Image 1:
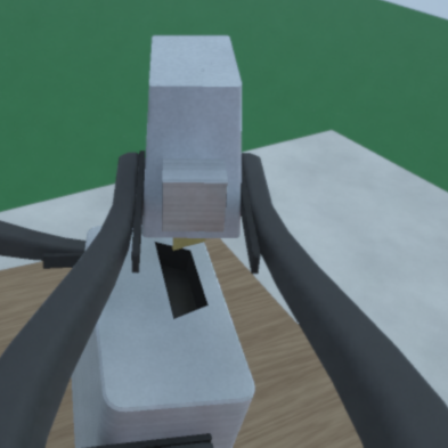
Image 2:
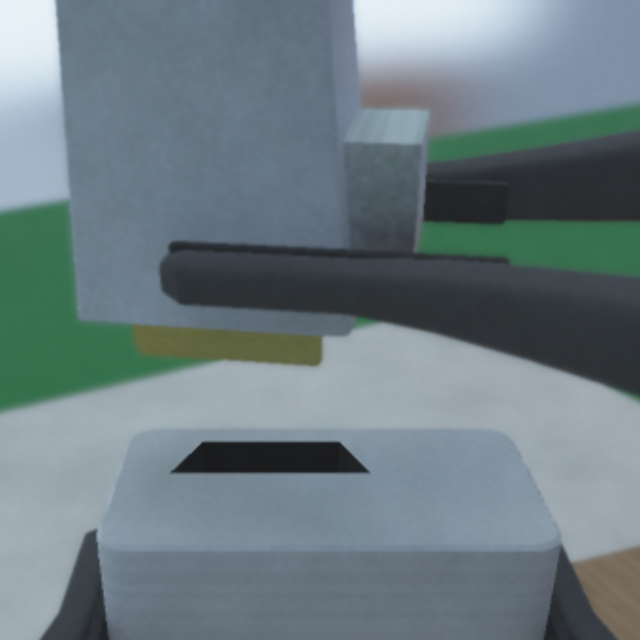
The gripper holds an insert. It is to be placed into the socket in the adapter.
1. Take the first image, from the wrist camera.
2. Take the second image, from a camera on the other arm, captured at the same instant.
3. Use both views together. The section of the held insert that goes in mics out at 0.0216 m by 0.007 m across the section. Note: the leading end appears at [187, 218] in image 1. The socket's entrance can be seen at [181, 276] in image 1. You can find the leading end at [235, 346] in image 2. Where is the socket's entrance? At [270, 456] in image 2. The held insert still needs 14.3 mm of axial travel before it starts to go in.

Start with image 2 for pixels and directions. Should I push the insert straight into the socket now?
Not yet. Swing the insert's back end 2 degrees right and 9 degrees away from the camera, pivoting on its leading end. Twist it 11 degrees counterclockwise, as seen from its back end. Shift the insert 4.0 mm right. Then guide it straight in.
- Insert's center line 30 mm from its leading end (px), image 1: [191, 100]
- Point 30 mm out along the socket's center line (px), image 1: [206, 172]
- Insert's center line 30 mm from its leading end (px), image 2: [215, 65]
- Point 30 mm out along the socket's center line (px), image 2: [268, 206]
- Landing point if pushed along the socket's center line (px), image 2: [238, 457]
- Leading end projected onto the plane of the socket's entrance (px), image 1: [177, 264]
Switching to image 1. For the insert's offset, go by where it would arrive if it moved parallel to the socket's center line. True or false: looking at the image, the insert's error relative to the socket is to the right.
False
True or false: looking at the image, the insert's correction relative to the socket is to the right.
True
